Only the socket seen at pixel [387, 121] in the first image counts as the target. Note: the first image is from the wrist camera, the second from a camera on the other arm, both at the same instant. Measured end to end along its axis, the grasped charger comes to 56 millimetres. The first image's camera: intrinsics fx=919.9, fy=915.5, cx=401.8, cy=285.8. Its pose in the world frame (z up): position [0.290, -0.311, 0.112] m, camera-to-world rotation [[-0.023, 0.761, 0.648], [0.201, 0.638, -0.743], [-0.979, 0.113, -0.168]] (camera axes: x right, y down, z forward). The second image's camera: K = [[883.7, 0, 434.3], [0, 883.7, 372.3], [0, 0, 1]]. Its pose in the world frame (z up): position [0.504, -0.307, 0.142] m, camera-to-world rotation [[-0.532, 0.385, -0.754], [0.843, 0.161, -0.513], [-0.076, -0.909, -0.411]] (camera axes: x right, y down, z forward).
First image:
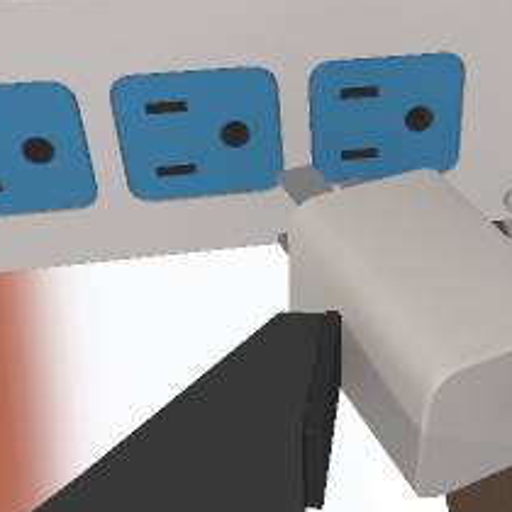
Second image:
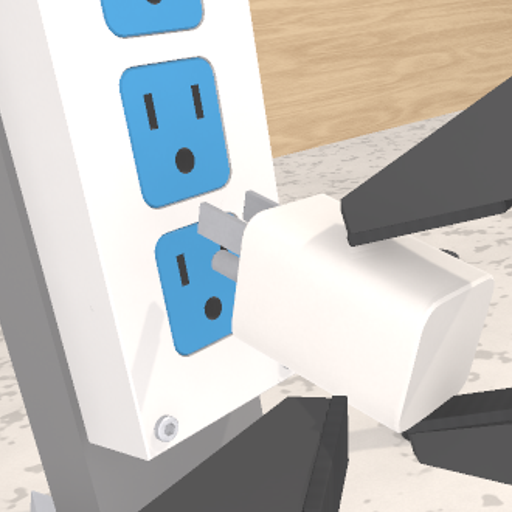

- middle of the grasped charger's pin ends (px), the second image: (220, 233)
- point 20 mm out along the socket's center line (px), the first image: (410, 182)
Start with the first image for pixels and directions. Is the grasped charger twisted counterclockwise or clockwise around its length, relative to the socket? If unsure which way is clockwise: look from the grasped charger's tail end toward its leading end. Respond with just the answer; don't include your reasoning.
clockwise
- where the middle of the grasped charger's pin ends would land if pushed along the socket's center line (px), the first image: (310, 155)
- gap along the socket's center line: 13.0 mm
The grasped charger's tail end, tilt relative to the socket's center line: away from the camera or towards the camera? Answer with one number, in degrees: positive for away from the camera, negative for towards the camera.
5
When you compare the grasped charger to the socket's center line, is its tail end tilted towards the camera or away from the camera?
away
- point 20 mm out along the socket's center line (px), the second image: (275, 293)
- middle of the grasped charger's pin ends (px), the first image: (320, 195)
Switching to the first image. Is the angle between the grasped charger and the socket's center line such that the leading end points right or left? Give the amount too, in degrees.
18 deg left
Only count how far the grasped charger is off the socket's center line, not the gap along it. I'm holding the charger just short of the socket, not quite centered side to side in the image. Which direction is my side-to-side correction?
Rightward.
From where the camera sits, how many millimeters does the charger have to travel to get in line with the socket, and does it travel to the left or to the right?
15.1 mm, to the right
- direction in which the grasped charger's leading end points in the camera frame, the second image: [-0.82, -0.45, 0.36]
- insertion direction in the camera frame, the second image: [-0.84, -0.16, 0.51]
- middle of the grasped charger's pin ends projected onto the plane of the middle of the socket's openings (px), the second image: (176, 228)
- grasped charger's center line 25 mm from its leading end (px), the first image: (392, 278)
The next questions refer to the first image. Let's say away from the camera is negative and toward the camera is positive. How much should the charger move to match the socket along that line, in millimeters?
+2.2 mm
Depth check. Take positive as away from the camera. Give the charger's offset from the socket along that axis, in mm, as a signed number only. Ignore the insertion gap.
+2.2
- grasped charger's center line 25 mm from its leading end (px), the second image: (314, 283)
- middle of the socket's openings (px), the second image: (208, 283)
